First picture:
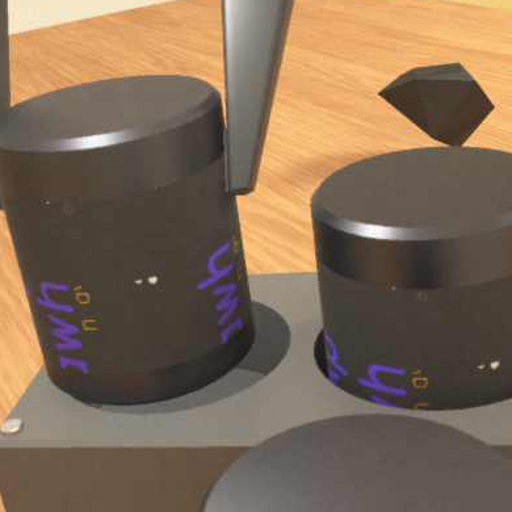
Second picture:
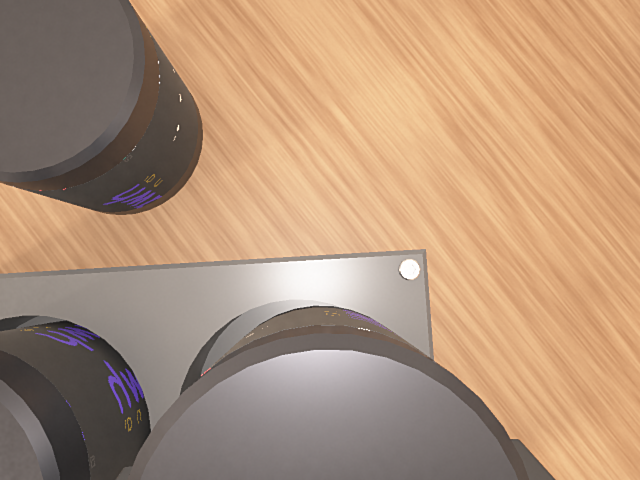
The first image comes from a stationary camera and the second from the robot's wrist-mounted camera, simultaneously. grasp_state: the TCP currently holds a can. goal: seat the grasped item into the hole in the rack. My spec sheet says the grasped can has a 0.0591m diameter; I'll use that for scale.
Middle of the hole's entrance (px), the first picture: (174, 348)
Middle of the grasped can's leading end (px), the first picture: (152, 350)
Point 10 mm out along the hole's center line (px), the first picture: (168, 317)
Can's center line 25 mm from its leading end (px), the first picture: (136, 271)
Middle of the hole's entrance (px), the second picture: (298, 421)
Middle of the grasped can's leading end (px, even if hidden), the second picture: (320, 414)
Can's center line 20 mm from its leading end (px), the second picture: (322, 438)
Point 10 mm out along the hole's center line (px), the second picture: (297, 432)
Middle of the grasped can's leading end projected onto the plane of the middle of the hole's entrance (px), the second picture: (320, 414)
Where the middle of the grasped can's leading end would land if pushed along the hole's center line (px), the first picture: (152, 351)
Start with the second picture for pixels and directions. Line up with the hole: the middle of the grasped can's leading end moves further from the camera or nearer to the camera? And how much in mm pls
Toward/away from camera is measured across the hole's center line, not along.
1.9 mm further
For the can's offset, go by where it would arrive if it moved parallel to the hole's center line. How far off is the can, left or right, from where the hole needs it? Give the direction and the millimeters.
6.1 mm right
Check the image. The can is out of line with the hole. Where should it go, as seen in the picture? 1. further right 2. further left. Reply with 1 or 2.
2
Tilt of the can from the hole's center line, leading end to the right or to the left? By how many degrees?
0 degrees
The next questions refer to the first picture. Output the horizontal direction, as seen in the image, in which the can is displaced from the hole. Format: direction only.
left
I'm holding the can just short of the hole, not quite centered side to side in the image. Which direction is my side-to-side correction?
Rightward.
